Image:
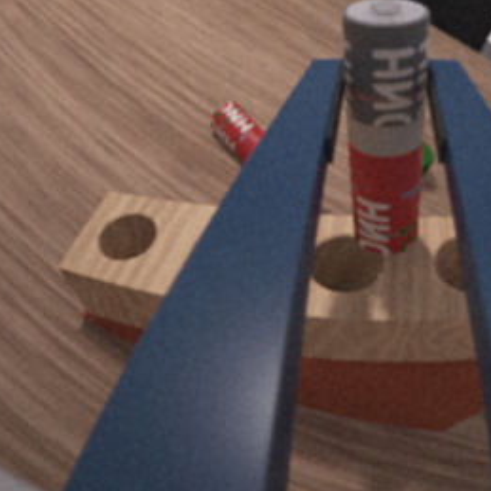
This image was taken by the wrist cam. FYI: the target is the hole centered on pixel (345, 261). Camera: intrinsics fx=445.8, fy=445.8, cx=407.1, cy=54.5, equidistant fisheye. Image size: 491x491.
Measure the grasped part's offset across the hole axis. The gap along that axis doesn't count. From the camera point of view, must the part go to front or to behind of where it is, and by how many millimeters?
To front, 8 mm
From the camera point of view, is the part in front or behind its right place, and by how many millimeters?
Behind, 8 mm
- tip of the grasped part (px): [386, 232]
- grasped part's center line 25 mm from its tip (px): [385, 163]
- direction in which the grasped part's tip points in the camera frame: [-0.02, 0.91, 0.40]
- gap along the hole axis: 3 mm
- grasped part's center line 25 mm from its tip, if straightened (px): [385, 163]
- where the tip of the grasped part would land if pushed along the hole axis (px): [386, 238]
